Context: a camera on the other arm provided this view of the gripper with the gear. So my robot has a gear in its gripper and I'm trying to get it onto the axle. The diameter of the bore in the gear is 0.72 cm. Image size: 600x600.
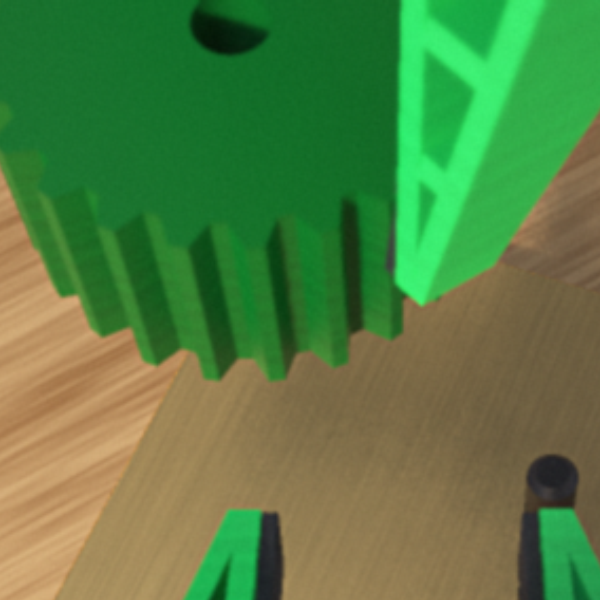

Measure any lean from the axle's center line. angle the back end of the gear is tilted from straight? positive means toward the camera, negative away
+3°

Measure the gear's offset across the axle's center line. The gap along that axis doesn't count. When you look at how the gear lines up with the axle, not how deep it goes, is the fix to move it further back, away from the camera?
No

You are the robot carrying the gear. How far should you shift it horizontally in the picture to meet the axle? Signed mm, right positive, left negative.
+30.3 mm

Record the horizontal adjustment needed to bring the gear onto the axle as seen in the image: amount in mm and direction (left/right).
30.3 mm right

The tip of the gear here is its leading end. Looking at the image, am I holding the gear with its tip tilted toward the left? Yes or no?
Yes

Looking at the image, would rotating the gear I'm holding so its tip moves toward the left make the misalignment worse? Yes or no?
Yes
